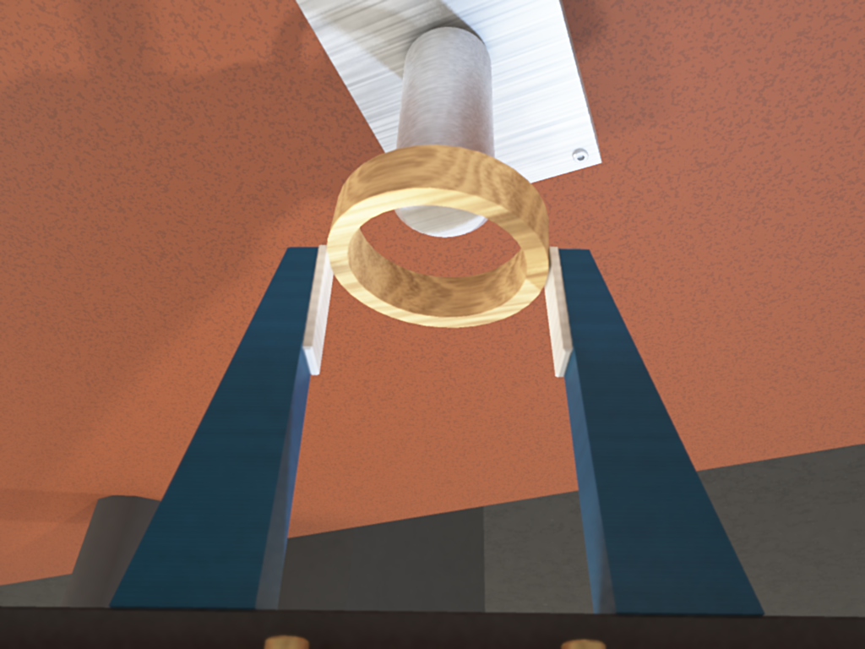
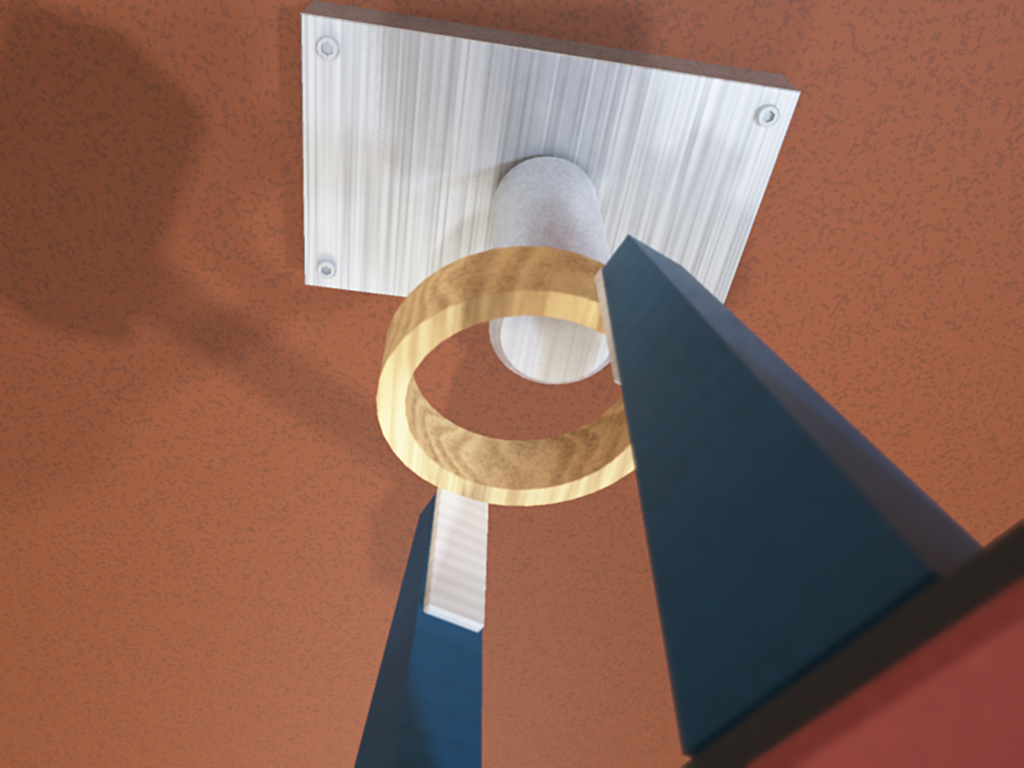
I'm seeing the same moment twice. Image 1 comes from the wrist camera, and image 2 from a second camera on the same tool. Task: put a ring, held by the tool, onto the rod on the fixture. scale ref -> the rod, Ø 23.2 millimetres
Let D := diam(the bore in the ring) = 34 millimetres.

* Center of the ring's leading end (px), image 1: [441, 225]
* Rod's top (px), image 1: [443, 206]
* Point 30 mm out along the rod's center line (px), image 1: [440, 315]
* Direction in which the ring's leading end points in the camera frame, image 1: [0.10, -0.83, 0.54]
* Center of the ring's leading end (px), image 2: [523, 363]
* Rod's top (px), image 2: [558, 335]
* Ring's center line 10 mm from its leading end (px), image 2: [525, 409]
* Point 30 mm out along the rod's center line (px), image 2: [569, 456]
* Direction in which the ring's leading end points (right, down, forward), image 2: [-0.02, -0.66, 0.75]
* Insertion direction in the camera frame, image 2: [0.00, -0.59, 0.81]
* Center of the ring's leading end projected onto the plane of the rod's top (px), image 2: [521, 318]
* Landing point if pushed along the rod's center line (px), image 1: [443, 181]
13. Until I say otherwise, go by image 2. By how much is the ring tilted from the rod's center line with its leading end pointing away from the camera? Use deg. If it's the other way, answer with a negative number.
-5
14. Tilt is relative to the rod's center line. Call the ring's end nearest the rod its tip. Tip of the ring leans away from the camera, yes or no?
No
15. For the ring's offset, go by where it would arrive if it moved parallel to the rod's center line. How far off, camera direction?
3.9 mm too close to the camera.
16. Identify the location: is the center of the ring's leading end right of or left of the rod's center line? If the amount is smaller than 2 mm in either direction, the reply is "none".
Left
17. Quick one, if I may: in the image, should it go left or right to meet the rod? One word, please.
right
